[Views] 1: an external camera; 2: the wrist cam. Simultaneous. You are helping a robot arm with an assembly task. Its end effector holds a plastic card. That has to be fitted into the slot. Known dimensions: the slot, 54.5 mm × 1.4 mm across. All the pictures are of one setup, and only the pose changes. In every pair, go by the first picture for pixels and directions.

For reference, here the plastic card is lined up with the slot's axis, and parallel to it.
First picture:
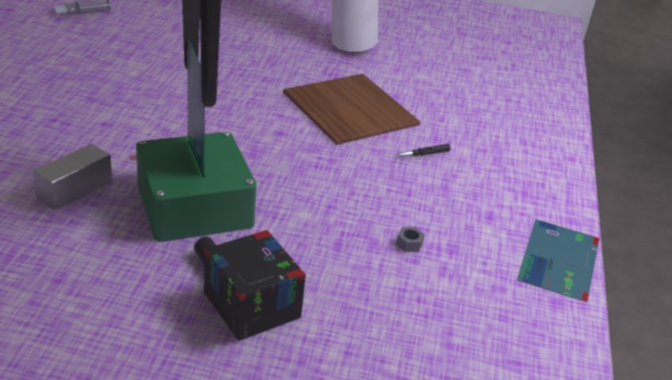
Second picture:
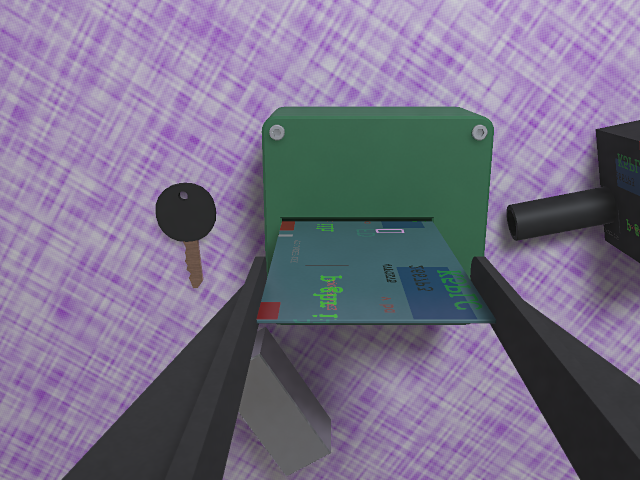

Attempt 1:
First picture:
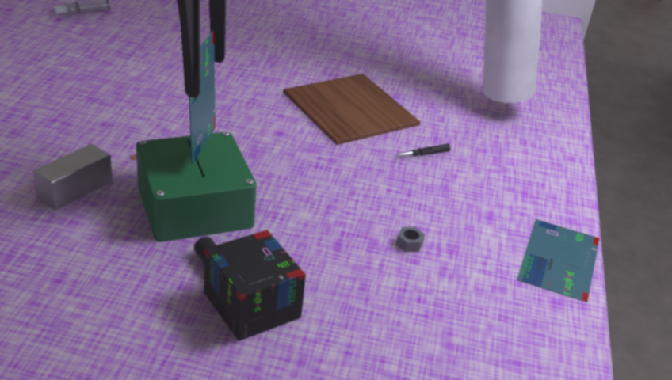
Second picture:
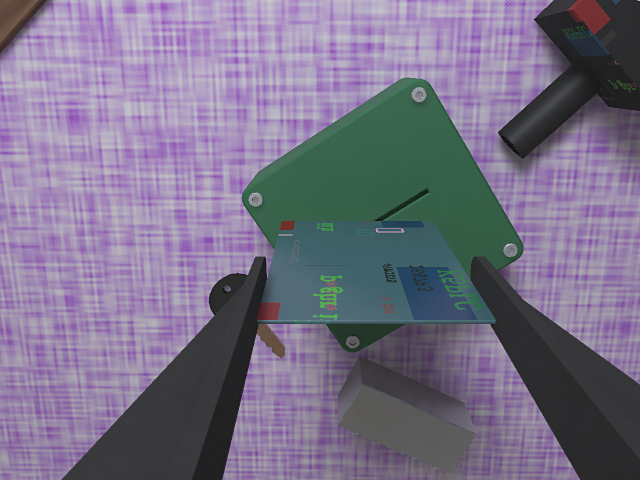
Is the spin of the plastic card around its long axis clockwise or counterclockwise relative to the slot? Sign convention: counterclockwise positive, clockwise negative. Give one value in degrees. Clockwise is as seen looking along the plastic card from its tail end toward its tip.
-33
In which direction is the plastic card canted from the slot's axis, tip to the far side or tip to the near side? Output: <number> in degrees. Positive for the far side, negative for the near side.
0
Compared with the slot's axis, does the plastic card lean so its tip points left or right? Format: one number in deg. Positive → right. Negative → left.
2
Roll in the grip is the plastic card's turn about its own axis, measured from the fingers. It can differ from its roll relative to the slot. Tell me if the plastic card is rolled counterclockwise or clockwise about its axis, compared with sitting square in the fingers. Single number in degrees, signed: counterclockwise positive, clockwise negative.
0
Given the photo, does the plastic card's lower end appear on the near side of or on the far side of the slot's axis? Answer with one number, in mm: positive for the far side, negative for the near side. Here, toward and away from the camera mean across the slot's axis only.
2
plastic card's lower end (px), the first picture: (203, 145)
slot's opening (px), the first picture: (195, 157)
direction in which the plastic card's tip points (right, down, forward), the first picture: [-0.07, 0.81, 0.59]

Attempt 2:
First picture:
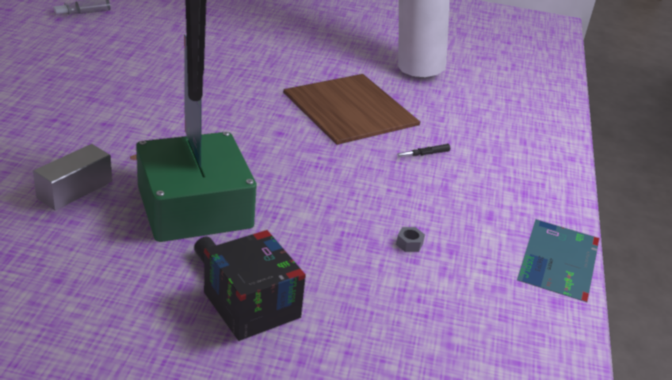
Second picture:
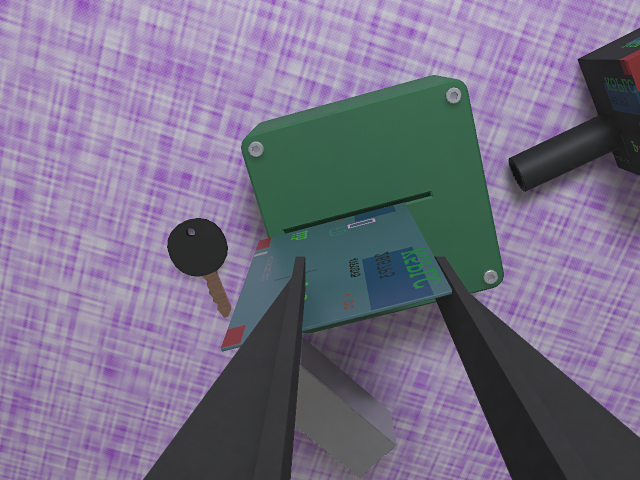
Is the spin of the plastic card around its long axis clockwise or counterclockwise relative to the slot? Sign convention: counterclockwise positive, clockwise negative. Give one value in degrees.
0
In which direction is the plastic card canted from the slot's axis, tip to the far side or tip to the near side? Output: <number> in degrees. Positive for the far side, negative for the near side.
0
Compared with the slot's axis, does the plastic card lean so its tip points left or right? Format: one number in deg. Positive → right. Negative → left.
0
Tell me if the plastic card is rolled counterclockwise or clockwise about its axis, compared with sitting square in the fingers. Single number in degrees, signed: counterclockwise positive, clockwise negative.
15
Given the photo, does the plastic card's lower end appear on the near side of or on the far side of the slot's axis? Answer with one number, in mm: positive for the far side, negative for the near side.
9
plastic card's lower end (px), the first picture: (192, 148)
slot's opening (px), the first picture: (195, 157)
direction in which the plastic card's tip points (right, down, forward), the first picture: [-0.10, 0.81, 0.58]

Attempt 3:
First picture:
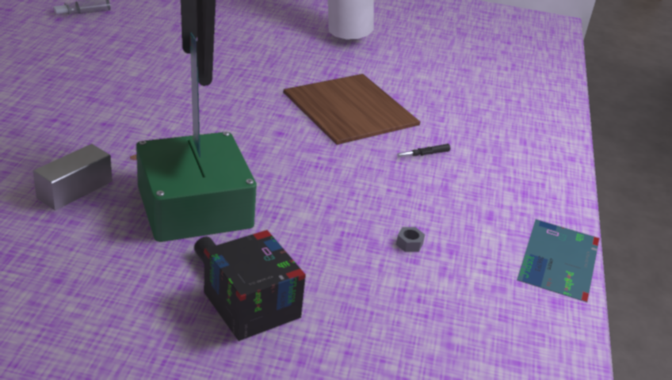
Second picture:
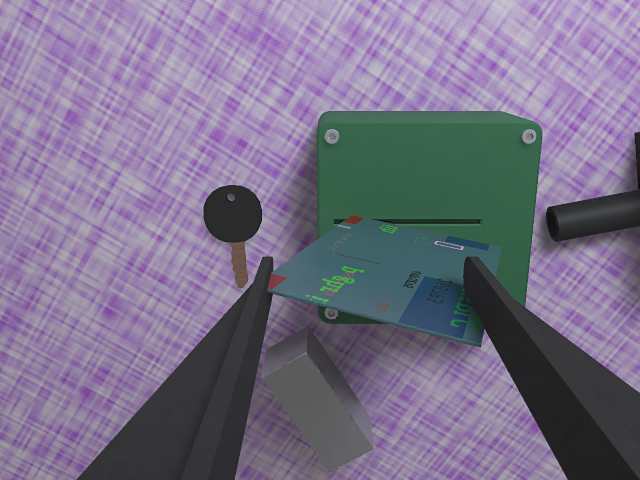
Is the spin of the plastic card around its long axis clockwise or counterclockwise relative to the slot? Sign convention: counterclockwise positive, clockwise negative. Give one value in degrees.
-8
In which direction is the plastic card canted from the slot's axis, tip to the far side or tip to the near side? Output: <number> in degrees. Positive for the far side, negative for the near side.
-18
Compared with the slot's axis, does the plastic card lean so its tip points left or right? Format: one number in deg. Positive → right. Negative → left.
2
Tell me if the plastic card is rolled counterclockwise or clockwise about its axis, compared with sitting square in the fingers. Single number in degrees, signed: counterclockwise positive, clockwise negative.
-8
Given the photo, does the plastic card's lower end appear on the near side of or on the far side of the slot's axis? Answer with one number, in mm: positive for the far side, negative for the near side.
-4
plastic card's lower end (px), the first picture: (196, 148)
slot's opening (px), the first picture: (195, 157)
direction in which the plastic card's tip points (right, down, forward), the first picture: [-0.02, 0.95, 0.30]

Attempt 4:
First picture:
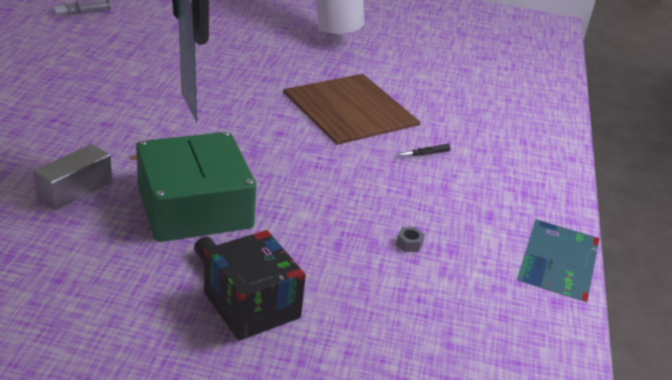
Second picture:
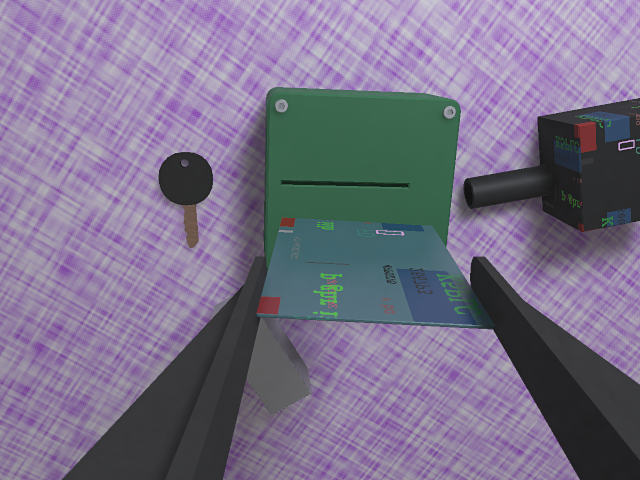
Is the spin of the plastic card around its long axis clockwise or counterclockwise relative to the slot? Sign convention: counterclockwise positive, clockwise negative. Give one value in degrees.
-1
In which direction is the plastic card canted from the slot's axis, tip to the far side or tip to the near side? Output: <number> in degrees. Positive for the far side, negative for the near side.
-6
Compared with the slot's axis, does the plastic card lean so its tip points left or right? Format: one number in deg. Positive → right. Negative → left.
2
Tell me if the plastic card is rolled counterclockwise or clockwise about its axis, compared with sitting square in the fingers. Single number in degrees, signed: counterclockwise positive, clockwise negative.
-3
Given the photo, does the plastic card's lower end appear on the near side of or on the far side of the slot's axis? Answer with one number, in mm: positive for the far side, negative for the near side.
1
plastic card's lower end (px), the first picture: (188, 107)
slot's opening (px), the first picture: (195, 157)
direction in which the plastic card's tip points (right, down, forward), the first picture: [-0.06, 0.87, 0.50]
